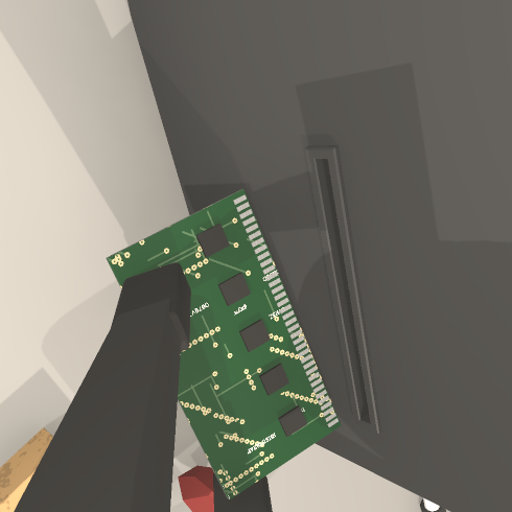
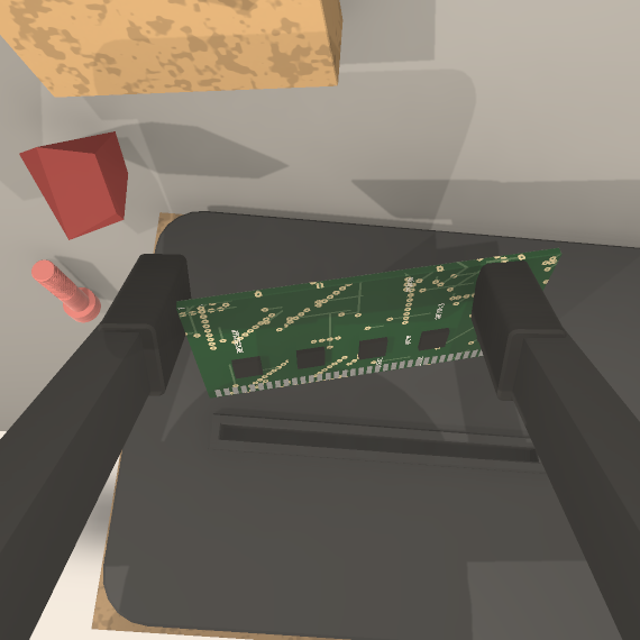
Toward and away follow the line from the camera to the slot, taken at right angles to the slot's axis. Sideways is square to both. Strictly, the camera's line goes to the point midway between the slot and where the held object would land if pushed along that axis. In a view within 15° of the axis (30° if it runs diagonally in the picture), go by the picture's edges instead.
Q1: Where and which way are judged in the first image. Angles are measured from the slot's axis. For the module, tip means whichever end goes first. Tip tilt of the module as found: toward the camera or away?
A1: As found, the tip is tilted 13° toward the camera.

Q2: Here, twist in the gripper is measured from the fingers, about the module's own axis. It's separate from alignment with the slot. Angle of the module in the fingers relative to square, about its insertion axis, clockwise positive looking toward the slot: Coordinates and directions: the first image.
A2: -11°

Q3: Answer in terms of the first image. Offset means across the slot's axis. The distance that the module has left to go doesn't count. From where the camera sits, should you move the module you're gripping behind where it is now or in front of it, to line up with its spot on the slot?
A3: In front

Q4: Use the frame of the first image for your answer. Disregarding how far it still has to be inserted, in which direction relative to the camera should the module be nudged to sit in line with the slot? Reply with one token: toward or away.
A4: toward

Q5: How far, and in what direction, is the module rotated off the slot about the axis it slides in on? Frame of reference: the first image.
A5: 13 degrees counterclockwise
